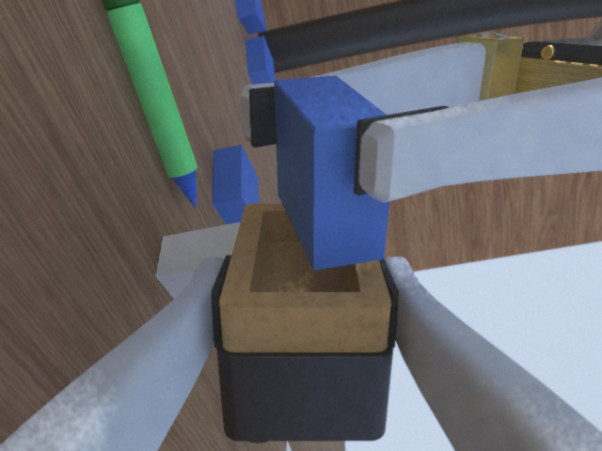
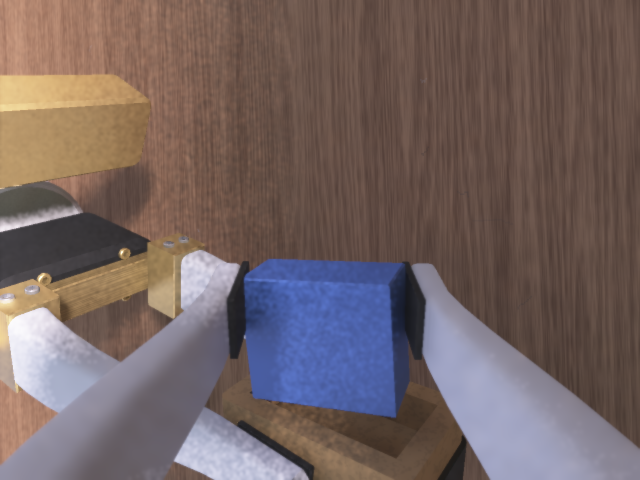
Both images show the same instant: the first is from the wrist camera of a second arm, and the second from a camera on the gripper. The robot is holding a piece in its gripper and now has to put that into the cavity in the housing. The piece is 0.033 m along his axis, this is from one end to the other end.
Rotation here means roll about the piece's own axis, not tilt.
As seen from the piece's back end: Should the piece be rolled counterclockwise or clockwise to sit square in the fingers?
Counterclockwise
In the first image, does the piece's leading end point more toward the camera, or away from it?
Away
